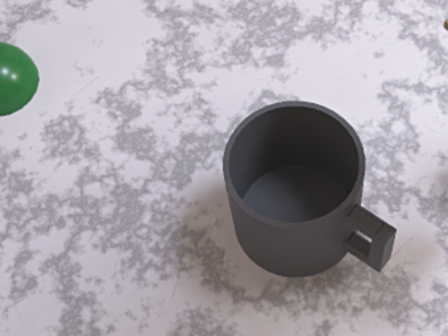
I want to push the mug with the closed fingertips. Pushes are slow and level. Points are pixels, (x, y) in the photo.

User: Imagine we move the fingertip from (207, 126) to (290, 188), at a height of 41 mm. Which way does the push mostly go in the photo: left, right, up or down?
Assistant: right

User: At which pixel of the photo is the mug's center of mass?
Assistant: (303, 202)

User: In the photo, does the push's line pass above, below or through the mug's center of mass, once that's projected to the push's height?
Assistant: Through it

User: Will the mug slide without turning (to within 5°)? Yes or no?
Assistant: Yes
